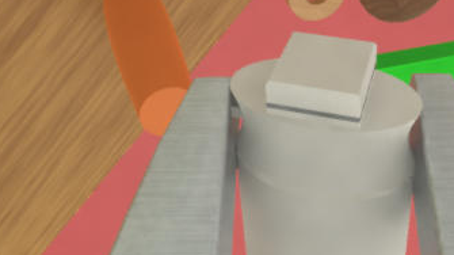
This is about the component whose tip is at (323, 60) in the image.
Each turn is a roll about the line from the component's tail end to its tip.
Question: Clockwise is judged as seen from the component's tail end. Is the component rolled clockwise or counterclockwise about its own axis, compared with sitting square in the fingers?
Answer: Counterclockwise
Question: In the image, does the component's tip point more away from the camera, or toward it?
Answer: Toward
